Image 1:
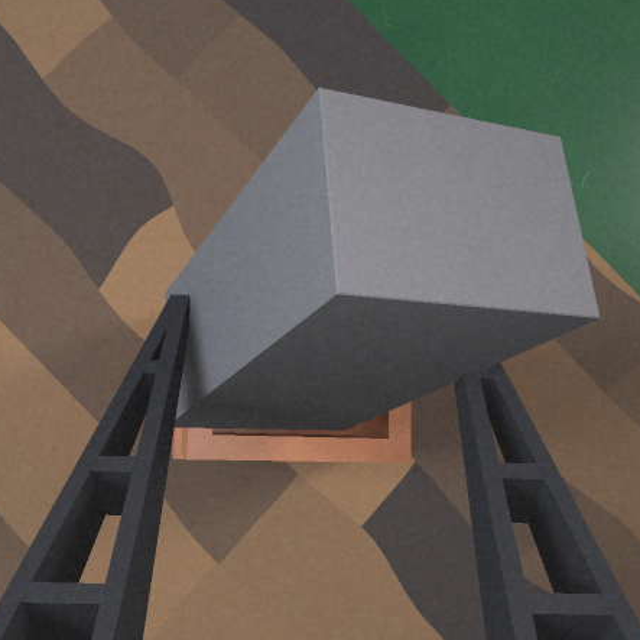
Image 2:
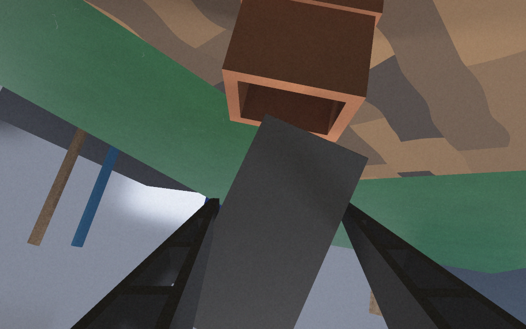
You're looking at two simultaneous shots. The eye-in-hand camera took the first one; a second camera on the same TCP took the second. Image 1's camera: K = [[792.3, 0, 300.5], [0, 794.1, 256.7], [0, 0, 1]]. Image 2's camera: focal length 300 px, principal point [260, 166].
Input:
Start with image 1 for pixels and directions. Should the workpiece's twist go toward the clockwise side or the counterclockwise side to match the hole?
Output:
clockwise

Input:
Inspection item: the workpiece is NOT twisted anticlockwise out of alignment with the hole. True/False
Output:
False

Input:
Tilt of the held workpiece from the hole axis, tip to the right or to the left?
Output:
left

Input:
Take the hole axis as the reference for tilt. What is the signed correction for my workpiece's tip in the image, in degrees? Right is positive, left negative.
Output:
13°

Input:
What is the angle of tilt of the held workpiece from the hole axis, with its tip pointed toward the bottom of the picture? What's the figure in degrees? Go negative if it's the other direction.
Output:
+12

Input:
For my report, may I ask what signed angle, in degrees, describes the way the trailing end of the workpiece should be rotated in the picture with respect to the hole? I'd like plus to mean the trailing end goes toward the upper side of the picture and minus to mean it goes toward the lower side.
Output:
-12°

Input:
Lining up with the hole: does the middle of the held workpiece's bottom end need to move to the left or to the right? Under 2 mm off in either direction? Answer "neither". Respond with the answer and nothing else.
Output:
right

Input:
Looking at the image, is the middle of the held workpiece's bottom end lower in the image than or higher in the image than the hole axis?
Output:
higher
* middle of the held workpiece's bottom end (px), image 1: [256, 362]
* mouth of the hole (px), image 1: [303, 371]
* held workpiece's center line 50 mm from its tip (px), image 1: [352, 289]
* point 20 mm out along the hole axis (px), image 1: [319, 366]
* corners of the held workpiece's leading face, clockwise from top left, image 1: [165, 292], [333, 306], [344, 430], [164, 427]
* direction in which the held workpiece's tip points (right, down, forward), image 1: [-0.40, 0.38, 0.84]
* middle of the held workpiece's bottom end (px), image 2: [312, 142]
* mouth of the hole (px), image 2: [287, 110]
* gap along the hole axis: 12.6 mm
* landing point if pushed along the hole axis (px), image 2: [316, 117]
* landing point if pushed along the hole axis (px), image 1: [249, 365]
